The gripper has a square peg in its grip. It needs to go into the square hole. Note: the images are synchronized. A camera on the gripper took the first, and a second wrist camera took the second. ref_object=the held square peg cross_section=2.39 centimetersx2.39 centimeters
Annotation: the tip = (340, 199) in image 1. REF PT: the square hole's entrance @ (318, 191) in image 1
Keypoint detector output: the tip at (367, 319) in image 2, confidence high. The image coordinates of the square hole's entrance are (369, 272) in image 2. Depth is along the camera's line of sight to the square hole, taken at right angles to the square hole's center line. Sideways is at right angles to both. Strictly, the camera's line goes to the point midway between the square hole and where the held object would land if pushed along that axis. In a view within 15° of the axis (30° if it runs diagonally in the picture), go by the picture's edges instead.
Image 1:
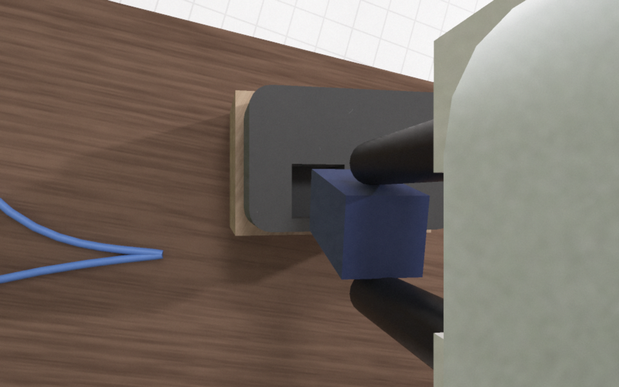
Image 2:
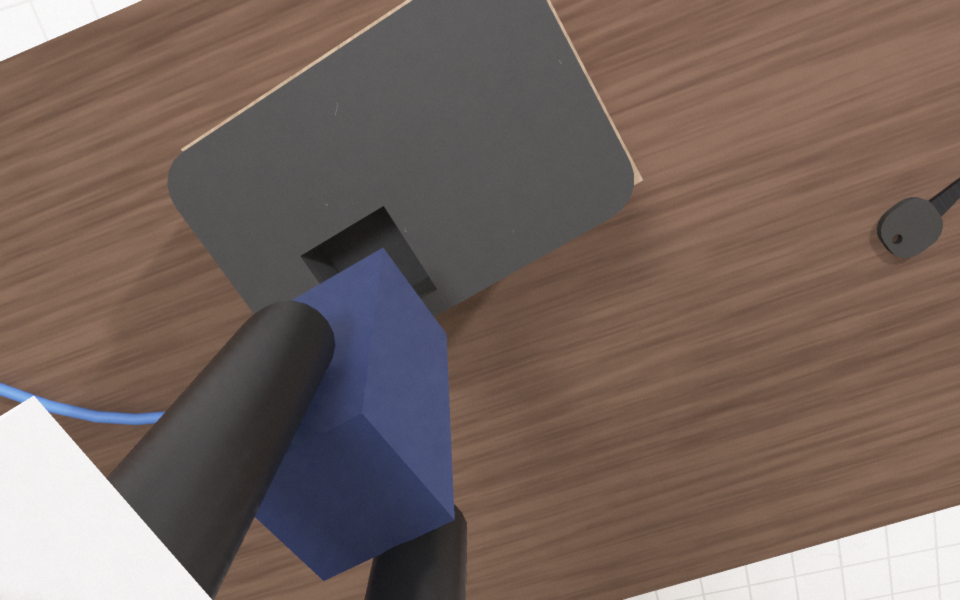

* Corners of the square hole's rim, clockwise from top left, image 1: (291, 163), (344, 164), (344, 218), (291, 218)
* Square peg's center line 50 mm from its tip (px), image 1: (383, 235)
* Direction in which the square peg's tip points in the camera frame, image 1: [-0.16, -0.19, 0.97]
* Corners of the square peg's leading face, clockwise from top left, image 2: (285, 303), (383, 247), (446, 334), (353, 383)
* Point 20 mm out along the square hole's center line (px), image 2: (355, 299)
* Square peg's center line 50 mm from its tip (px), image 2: (342, 493)
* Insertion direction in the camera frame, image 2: [0.02, -0.33, 0.95]
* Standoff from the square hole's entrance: 28 mm
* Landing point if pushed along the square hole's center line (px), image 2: (384, 279)
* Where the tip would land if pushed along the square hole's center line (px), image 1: (323, 199)
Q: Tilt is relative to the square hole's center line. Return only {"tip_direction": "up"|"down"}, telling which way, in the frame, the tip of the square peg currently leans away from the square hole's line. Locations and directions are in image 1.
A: {"tip_direction": "up"}
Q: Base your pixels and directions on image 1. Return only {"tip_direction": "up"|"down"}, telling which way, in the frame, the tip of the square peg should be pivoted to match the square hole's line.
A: {"tip_direction": "down"}
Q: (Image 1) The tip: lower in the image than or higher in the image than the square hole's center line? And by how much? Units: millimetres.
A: Lower, 3 mm
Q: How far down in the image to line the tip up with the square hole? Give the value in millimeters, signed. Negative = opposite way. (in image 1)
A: -3
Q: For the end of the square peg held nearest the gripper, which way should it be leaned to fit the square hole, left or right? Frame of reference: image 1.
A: right
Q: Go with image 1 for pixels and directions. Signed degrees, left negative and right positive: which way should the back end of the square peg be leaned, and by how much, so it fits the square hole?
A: +2°
